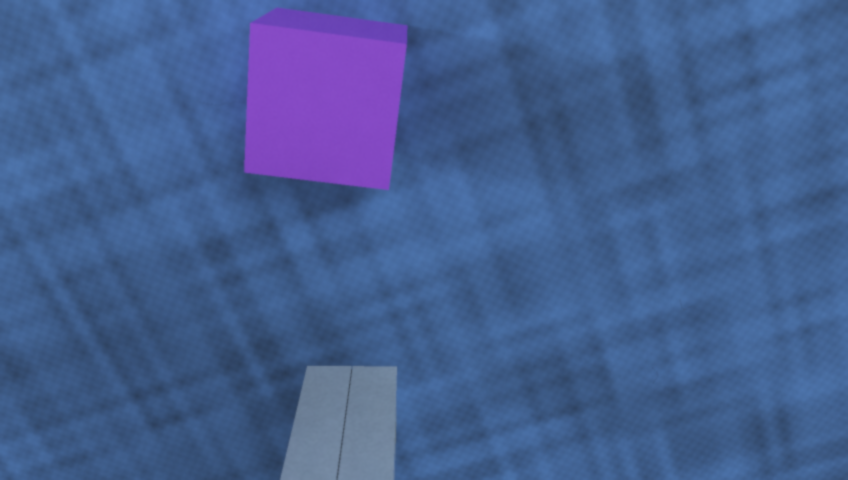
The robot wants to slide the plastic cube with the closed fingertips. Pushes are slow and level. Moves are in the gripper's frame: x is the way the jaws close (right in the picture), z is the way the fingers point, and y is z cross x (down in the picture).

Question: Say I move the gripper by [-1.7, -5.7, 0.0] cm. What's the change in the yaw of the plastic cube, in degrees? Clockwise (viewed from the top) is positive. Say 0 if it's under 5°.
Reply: 34

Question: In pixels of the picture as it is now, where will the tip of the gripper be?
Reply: [243, 85]

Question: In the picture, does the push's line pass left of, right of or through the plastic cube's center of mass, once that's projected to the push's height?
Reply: Left of it
